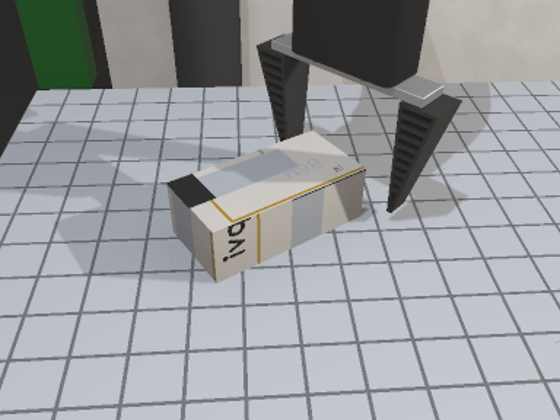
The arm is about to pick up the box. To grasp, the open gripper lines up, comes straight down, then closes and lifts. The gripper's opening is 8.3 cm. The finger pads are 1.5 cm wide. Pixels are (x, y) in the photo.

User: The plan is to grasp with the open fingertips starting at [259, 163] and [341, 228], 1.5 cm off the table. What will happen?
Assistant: It's held firmly, and lifts cleanly.
